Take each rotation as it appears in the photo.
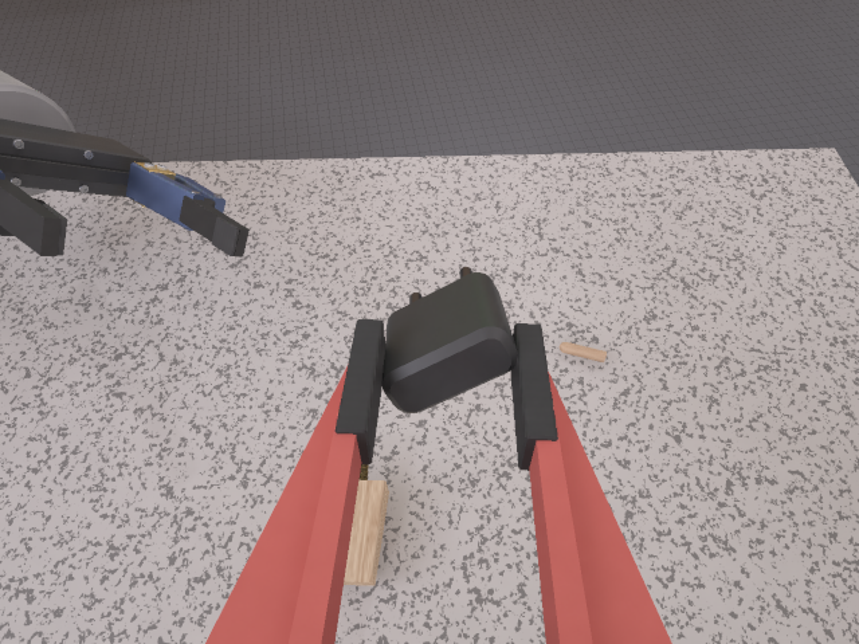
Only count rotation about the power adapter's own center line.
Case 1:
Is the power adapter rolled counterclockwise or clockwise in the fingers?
counterclockwise
